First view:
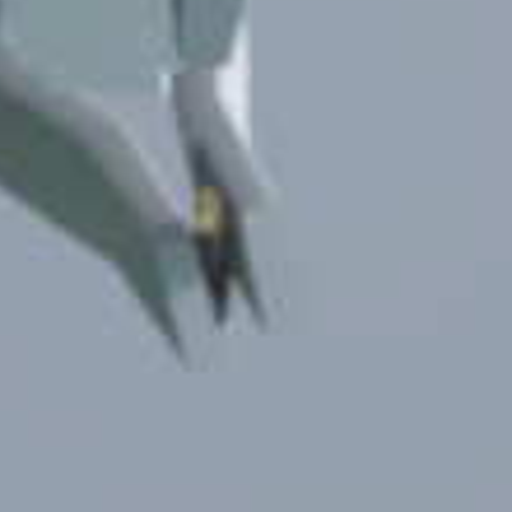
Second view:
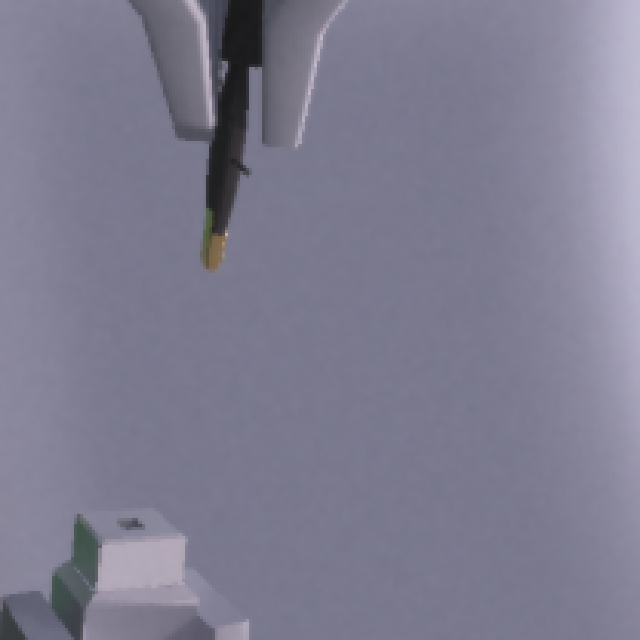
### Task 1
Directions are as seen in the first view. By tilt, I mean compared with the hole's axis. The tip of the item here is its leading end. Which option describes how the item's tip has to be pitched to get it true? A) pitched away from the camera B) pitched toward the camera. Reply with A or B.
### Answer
A
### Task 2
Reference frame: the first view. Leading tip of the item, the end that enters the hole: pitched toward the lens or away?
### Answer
Toward the lens
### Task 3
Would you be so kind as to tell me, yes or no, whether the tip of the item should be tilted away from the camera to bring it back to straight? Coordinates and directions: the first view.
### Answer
Yes
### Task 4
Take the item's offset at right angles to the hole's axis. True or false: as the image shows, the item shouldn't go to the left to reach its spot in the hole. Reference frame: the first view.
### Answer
False
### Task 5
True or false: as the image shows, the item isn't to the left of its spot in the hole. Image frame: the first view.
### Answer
True
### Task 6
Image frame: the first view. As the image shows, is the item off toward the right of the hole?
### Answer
Yes
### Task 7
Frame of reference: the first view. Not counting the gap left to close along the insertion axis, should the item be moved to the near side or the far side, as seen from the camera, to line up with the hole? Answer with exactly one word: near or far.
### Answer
far
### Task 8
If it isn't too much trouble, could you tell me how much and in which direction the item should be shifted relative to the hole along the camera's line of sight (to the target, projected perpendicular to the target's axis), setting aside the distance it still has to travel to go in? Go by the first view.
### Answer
2 mm away from the camera
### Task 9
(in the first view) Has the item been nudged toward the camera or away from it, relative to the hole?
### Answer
Toward it
